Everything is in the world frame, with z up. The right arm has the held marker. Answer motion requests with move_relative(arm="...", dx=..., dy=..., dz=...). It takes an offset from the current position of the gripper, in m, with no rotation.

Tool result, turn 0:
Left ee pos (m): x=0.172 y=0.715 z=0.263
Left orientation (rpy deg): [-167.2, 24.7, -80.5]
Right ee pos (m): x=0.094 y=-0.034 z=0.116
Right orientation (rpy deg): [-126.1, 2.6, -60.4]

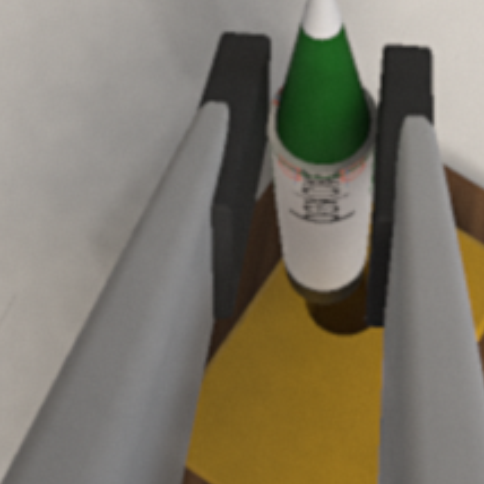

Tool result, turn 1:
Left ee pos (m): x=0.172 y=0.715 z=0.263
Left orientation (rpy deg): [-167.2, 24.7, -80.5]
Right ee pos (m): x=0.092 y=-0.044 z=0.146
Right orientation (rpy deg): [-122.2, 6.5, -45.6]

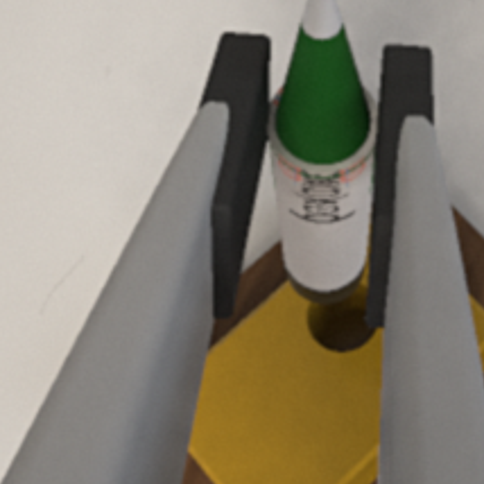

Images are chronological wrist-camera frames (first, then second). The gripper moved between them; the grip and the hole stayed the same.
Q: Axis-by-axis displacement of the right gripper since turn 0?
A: x=-0.002 y=-0.010 z=0.030
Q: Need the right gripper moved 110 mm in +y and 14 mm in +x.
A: move_relative(arm="right", dx=0.014, dy=0.110, dz=0.000)
